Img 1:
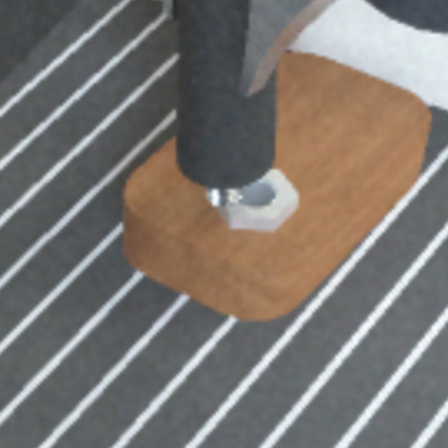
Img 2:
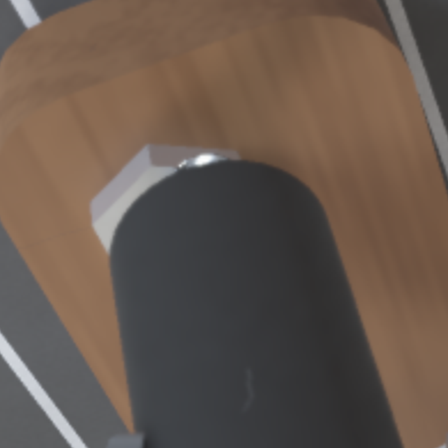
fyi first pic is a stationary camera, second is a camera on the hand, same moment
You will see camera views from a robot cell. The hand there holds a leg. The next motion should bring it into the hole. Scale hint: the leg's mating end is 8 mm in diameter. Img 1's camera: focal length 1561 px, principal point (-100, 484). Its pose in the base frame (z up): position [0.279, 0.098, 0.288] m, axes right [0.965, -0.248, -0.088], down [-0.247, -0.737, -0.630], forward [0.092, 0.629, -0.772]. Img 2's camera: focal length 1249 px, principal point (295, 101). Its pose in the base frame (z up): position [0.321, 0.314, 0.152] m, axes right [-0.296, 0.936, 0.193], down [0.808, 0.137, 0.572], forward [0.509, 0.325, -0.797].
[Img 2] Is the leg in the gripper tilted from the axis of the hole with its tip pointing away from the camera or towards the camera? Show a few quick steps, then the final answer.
If it were straight, the leg would be seen about 40° from end-on
It's seen about 36° from end-on
Its tail end leans 40 - 36 = 4° towards the camera, so its tip points away from the camera
=> Away
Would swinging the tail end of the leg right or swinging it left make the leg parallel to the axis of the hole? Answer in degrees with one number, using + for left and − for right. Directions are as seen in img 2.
1
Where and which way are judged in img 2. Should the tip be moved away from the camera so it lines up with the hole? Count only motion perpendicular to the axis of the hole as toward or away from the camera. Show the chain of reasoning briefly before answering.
Img 2: tip at (205, 183), hole at (182, 229)
Img 1: tip at (224, 195), hole at (255, 192)
Let g be the gap along the axis, d the offset away from img 2's camera, and s the offset to the right in img 2
s ≈ 3.3 mm
In img 2 it looks -4.3 mm out along the axis: 0.66 g + 0.75 d - 0.01 s = -4.3
In img 1 it looks -6.7 mm across the axis (right is positive): 0.64 d - 0.77 s = -6.7
Solving: g = 0.9 mm, d = -6.5 mm
=> Yes
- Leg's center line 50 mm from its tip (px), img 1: (228, 8)
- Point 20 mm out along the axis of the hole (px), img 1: (263, 120)
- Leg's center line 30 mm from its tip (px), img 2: (253, 387)
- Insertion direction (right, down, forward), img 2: [-0.19, -0.57, 0.80]
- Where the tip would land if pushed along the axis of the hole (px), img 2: (203, 178)
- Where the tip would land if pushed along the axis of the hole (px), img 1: (224, 198)
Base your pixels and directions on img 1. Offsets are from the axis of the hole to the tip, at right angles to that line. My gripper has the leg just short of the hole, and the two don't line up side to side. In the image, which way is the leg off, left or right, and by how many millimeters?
Left, 6.7 mm
